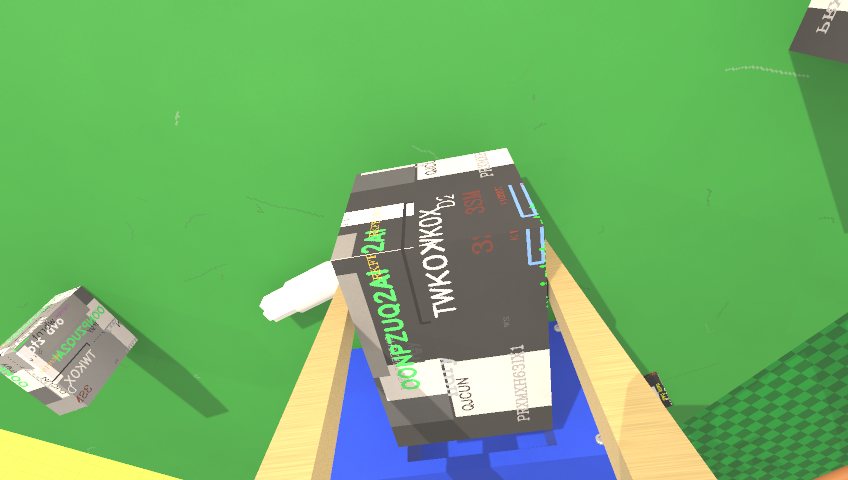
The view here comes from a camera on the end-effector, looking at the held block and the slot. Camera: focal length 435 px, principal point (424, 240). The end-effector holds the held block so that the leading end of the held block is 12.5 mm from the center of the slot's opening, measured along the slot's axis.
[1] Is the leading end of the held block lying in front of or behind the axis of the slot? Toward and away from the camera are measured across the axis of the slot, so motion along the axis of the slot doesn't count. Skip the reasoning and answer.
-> In front
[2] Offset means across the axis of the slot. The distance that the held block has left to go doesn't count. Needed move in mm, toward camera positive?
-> -2 mm
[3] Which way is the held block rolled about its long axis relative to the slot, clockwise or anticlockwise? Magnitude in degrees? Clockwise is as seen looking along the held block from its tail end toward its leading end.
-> 0°
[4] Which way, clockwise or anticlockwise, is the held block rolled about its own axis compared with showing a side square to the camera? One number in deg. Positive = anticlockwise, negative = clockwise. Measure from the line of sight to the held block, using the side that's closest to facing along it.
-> -3
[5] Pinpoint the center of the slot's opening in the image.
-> (473, 391)
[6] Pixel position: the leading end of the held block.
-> (467, 376)
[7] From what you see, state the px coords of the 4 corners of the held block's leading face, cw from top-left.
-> (403, 337), (521, 320), (552, 429), (398, 447)
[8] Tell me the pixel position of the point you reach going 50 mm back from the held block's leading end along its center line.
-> (449, 282)
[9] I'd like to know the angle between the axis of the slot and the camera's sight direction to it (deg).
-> 38°
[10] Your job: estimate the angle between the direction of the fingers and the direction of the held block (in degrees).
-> 90°
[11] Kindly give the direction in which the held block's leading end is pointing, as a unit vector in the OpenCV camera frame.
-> [0.18, 0.83, 0.53]
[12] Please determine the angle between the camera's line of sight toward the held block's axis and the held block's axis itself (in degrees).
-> 40°
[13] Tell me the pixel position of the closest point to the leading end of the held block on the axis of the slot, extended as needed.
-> (469, 372)
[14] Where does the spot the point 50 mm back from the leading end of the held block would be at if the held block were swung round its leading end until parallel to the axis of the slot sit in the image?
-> (449, 282)
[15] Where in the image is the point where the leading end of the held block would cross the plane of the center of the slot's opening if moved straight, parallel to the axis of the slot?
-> (470, 395)
